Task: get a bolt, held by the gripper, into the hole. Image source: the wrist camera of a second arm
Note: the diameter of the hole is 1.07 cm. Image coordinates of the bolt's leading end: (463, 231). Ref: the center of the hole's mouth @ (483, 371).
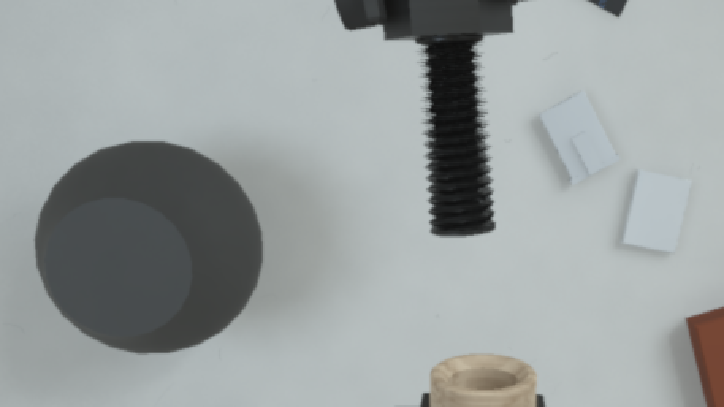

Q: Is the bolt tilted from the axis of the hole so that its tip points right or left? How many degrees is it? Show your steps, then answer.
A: Tip at (463, 231)
30 mm back along its center line: (447, 17)
If it were straight, that would be at (466, 17)
The difference has a component of 18.5 px left
At about 7.29 px/mm, that's 18.5 / 7.29 = 2.5 mm
Its back end leans asin(2.5 / 30) = 5° that way, so its tip points right
So: right, 5 degrees
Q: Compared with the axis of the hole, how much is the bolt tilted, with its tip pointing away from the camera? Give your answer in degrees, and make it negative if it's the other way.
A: -4
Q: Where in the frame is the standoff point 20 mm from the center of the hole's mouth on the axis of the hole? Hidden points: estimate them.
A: (486, 244)
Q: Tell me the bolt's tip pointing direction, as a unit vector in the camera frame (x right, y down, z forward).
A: [0.06, 0.97, 0.23]
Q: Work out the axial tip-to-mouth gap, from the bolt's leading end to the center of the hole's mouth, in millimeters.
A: 21.8 mm
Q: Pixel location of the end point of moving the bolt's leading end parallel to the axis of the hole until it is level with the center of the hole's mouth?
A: (461, 370)
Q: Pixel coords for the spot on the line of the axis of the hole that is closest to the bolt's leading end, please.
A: (486, 232)
